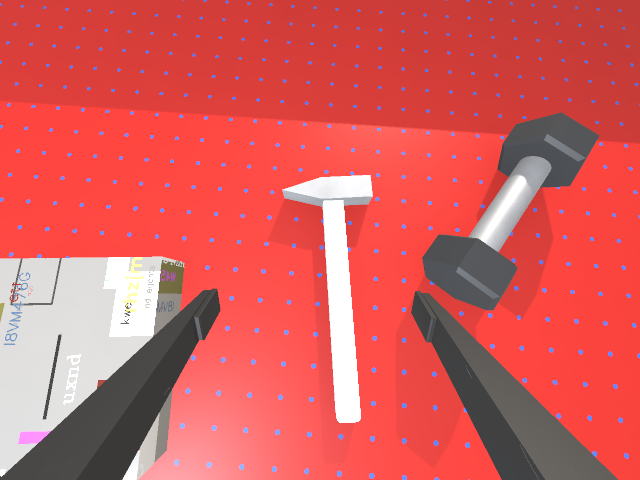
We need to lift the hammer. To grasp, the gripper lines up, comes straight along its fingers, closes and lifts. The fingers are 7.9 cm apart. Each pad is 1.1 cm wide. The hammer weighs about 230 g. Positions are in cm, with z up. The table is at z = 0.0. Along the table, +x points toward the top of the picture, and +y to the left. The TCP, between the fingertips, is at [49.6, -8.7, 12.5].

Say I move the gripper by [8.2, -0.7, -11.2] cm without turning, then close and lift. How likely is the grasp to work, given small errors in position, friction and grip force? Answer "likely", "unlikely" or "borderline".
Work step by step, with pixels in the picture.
Open fingertips: [280, 203] and [369, 204]
Their height above the table: 1.3 cm
Way in: clear.
The fingers overlap it by 0.6 cm from their tips.
Width at the pads: 1.8 cm
Once gripped, the pads press on it head-on.
Weight: about 230 g
Center of mass: [335, 204]
The pads can hold that.
Answer: likely

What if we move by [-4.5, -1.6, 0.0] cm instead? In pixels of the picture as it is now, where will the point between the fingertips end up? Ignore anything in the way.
[360, 422]

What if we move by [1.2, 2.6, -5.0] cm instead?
[273, 278]
